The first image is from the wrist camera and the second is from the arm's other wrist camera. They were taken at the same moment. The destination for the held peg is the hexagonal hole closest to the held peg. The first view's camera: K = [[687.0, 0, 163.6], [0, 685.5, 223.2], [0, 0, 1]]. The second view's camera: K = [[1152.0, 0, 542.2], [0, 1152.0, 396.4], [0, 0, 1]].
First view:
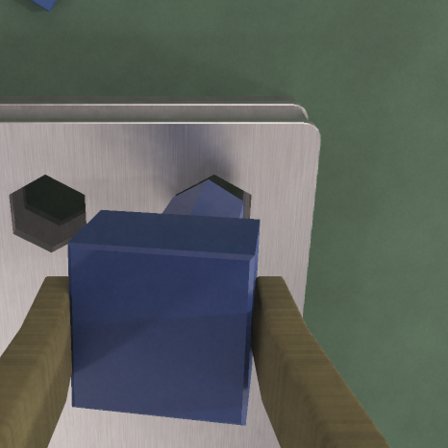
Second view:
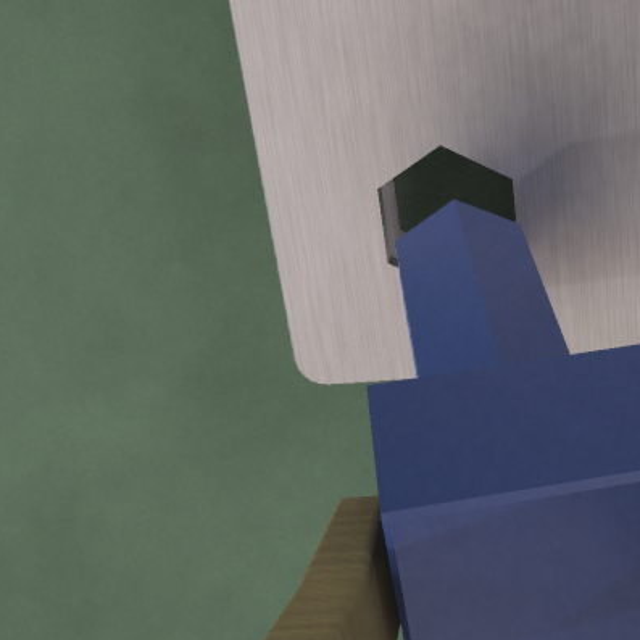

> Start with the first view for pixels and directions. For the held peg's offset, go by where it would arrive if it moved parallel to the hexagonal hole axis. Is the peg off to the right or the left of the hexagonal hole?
It's off to the left.
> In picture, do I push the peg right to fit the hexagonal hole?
Yes
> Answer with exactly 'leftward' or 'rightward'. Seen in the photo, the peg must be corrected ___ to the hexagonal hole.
rightward
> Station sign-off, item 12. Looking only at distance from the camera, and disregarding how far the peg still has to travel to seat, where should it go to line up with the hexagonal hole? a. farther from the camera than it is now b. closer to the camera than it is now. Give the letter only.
a
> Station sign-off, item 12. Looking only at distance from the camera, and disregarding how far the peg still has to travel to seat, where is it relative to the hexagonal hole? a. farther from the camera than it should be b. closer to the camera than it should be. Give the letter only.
b
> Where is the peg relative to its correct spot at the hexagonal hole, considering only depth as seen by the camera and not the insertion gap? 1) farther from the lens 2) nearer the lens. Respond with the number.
2
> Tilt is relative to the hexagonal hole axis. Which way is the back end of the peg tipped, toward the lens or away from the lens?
Toward the lens
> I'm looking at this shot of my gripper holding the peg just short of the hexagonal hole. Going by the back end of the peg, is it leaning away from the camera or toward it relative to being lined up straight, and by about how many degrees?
Toward the camera, 11°
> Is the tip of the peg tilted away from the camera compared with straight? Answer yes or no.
yes
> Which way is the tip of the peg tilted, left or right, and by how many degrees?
Right, 8 degrees
